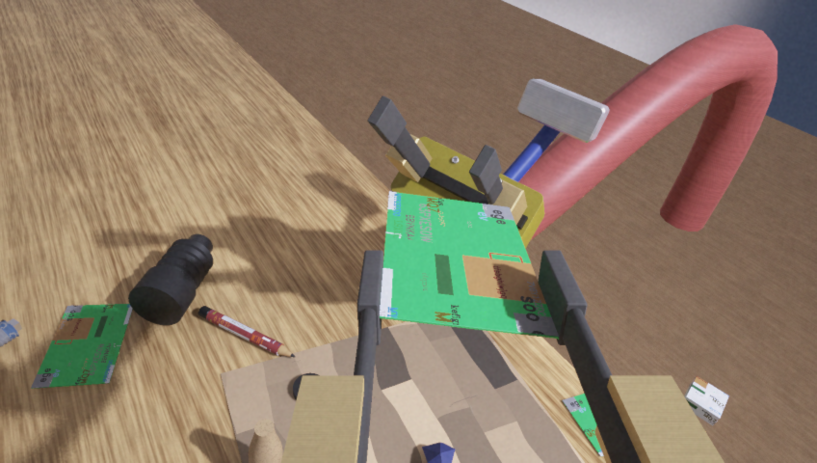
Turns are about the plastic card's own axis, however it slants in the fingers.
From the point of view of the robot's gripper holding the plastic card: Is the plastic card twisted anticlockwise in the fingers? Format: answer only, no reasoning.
no
